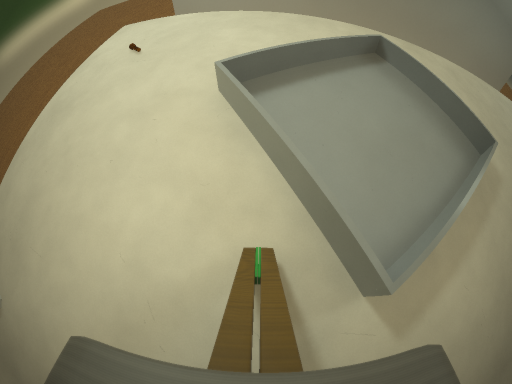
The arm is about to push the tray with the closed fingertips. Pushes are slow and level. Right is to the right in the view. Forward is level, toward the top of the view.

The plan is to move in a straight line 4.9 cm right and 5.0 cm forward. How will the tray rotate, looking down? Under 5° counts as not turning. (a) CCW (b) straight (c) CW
b

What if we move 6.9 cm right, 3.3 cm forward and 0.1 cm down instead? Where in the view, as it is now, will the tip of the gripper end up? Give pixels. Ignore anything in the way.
(365, 194)

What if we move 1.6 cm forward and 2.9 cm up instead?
(258, 202)
